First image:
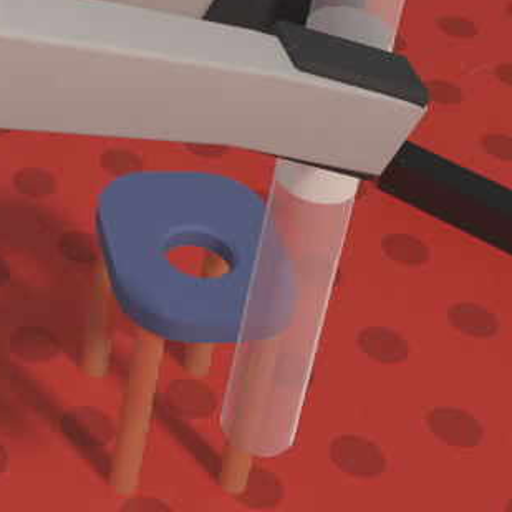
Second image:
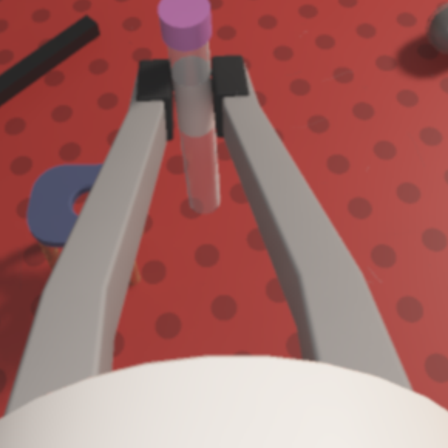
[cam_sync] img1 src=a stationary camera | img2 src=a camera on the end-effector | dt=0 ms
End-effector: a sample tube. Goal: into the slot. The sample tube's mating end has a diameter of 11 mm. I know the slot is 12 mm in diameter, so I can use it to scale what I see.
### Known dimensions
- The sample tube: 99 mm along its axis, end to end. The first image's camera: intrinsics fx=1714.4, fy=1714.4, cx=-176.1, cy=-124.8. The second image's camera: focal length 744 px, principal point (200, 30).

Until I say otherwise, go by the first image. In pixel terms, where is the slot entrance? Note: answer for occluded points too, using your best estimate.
(199, 250)
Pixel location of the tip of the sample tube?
(256, 430)
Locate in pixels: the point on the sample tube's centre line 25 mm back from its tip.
(285, 308)
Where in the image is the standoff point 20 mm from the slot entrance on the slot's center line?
(217, 160)
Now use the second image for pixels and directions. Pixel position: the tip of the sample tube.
(204, 201)
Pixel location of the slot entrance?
(87, 201)
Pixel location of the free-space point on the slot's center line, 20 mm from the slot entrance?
(77, 172)
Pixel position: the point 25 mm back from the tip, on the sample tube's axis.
(200, 163)
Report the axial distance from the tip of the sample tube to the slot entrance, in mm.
2
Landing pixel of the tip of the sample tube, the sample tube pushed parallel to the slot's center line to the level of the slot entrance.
(205, 204)
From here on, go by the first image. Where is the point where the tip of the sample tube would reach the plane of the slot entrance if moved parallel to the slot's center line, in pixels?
(253, 441)
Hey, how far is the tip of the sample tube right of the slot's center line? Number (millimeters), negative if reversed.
15
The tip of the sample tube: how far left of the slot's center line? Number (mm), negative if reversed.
-15
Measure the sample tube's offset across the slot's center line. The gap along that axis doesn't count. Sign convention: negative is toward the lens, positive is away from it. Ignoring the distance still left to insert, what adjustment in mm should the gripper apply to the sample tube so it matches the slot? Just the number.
40
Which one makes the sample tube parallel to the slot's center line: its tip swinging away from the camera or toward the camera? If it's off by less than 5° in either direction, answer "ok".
ok
